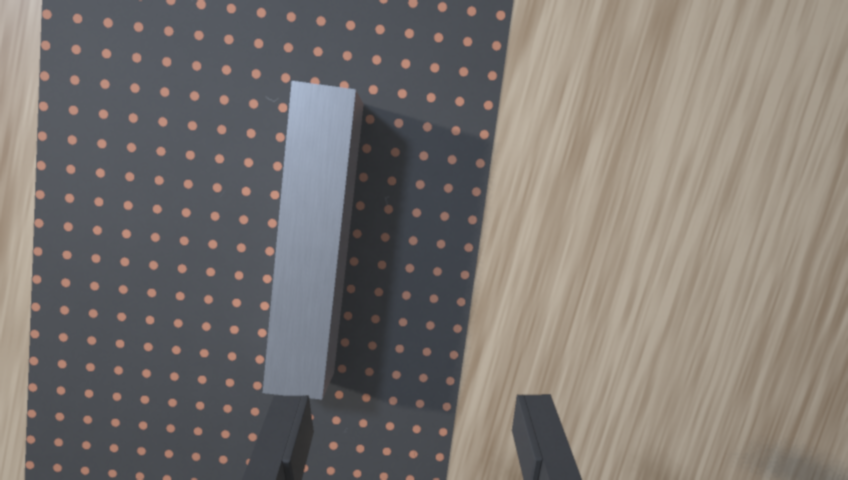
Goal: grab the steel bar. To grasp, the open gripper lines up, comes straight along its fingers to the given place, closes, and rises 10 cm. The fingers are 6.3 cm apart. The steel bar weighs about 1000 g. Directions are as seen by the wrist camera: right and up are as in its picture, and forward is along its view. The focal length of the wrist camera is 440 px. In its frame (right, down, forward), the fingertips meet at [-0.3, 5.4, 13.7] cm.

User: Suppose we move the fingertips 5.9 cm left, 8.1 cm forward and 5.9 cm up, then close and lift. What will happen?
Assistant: It's held firmly, and lifts cleanly.

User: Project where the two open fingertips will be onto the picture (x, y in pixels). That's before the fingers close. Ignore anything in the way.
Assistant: [233, 228] and [361, 229]
